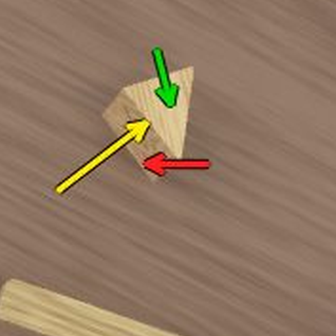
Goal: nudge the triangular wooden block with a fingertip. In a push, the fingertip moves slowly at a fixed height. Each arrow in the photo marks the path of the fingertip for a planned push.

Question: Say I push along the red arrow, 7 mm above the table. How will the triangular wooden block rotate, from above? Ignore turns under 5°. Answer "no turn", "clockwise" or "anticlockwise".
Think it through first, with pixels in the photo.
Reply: The push goes from (207, 164) to (147, 164).
In the photo, it goes mostly left.
The center of mass is at (152, 119). Projected to the push's height, it's at (144, 126).
The push's line passes below the center of mass.
Pushing left, below the center of mass, turns it clockwise.
Answer: clockwise
